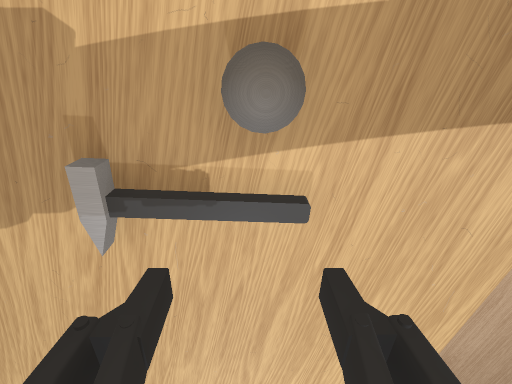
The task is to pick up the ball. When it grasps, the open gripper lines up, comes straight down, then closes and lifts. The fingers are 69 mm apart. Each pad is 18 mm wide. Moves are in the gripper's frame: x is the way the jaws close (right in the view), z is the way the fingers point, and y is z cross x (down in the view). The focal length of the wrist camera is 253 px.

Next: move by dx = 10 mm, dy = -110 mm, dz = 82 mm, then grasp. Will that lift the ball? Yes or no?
No

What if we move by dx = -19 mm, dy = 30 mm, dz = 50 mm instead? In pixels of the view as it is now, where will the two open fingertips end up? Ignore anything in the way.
[168, 262] and [269, 262]

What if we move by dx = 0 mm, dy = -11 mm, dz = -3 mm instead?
[165, 270] and [326, 271]

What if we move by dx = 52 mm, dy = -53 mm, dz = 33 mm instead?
[283, 151] and [420, 153]
